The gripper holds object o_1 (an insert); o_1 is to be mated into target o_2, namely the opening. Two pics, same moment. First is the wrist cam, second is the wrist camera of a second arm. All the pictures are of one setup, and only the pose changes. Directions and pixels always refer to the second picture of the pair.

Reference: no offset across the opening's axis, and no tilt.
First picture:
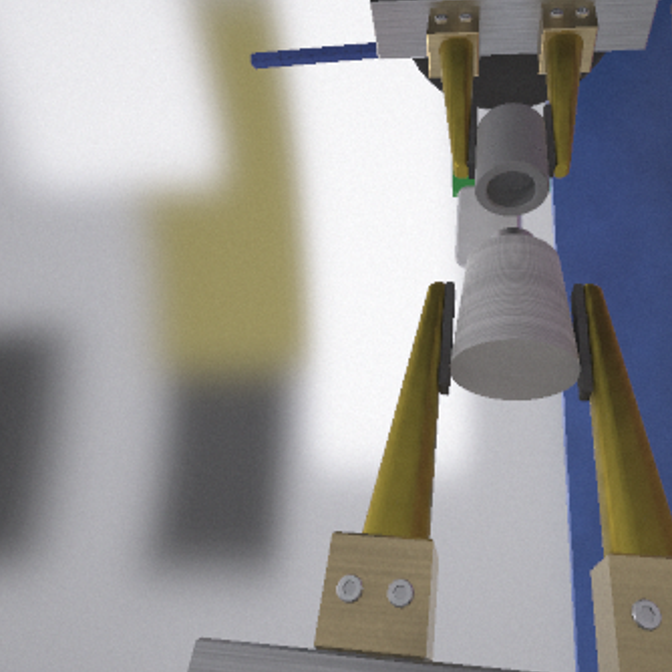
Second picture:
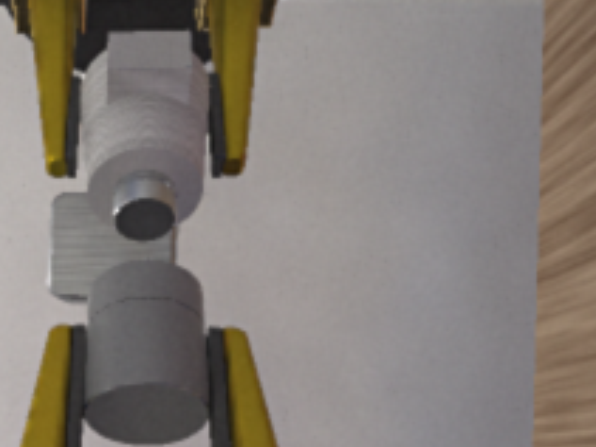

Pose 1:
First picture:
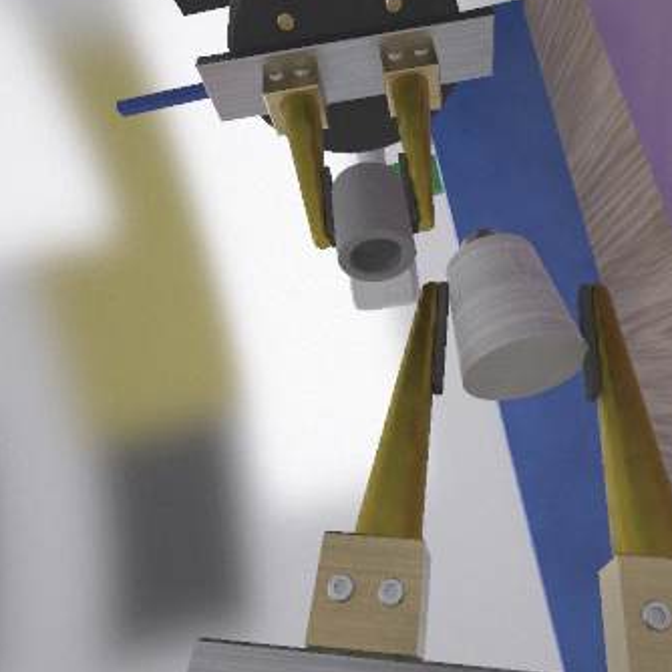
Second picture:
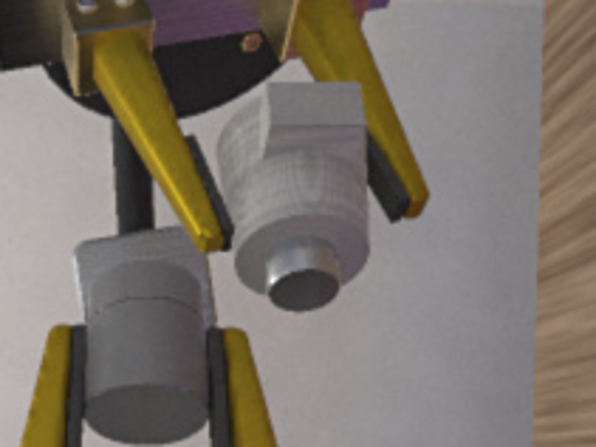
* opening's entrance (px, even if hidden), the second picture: [144, 296]
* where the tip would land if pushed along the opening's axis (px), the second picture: [303, 293]
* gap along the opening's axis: 0.3 mm

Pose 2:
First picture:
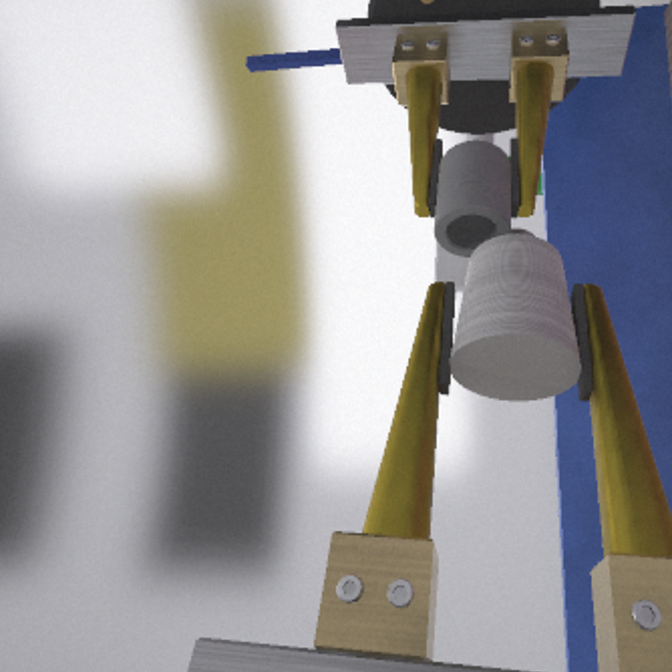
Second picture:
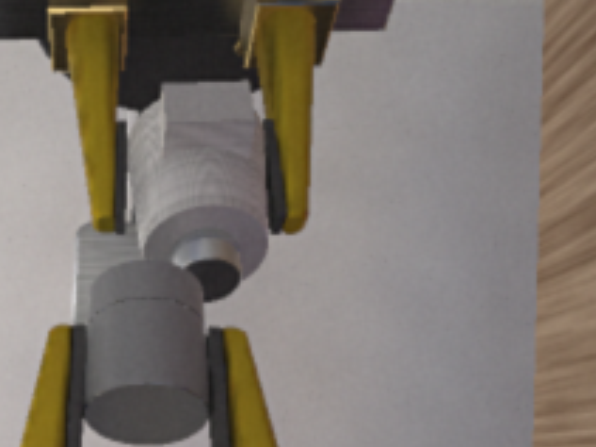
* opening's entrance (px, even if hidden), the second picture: [144, 296]
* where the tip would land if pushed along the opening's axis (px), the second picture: [208, 296]
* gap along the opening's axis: 3.2 mm

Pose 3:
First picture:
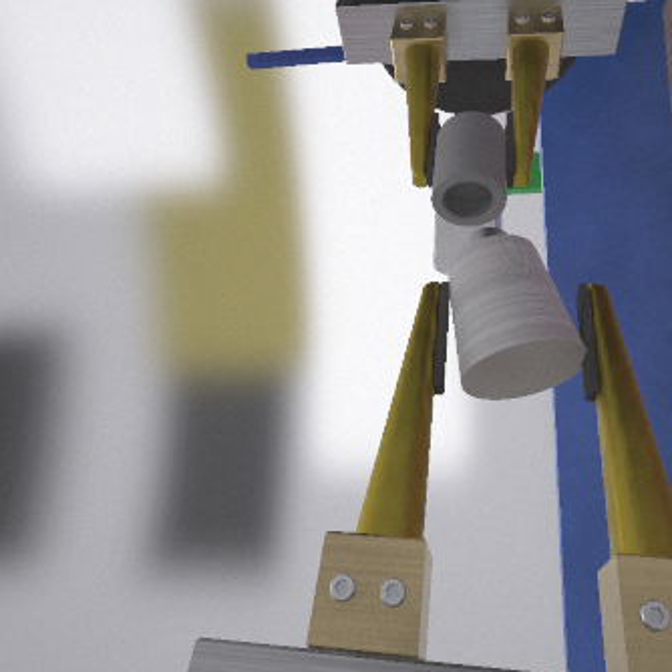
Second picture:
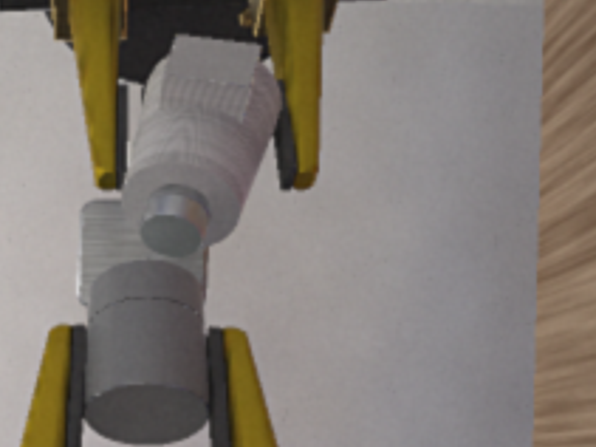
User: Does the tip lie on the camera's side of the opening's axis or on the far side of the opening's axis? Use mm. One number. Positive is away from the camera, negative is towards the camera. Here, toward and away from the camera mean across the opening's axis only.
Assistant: -0.7
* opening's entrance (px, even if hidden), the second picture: [144, 296]
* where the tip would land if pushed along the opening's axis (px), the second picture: [172, 292]
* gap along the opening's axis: 12.8 mm

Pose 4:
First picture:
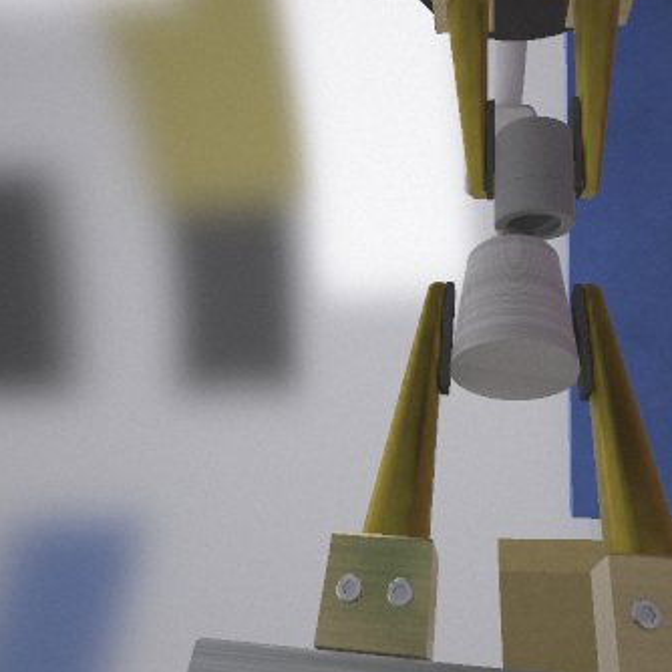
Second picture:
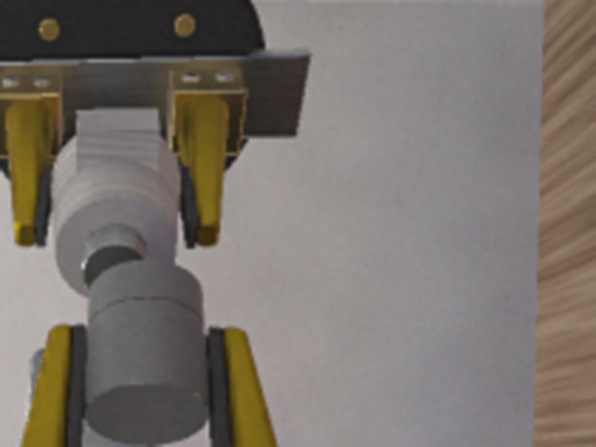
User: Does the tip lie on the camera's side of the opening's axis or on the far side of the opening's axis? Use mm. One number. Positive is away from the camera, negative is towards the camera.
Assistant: -1.9
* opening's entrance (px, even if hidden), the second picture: [144, 296]
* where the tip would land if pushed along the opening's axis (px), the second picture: [114, 289]
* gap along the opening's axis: 3.6 mm

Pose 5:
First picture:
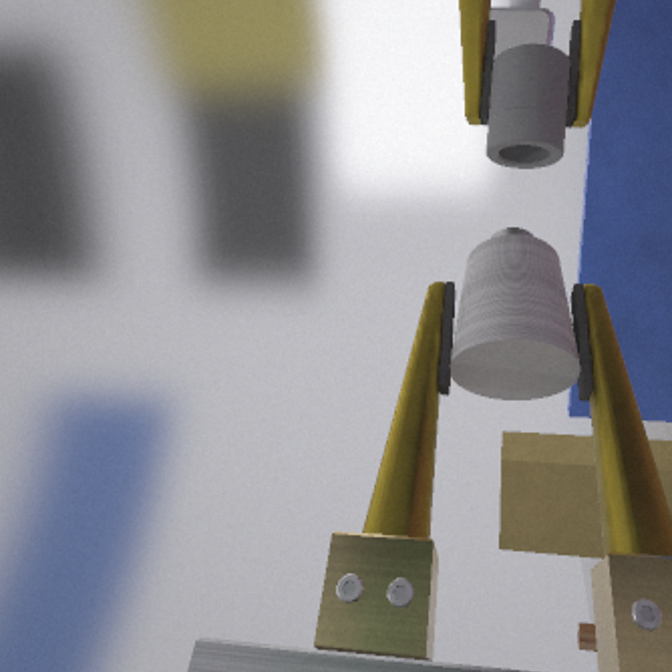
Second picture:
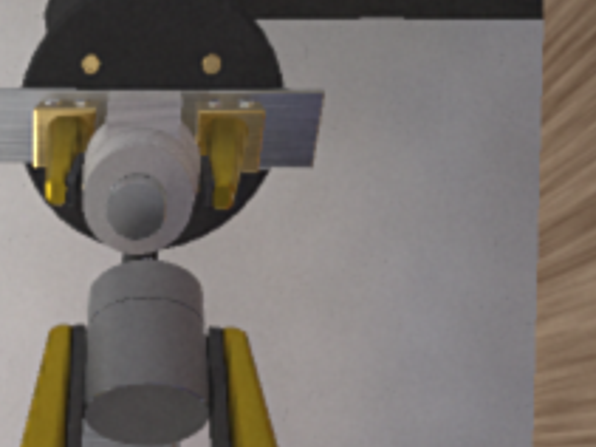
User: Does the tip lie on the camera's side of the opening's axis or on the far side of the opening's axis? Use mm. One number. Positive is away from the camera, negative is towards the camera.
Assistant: 3.1
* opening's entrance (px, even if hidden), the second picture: [144, 296]
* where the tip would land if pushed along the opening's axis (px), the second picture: [135, 307]
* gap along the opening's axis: 23.2 mm
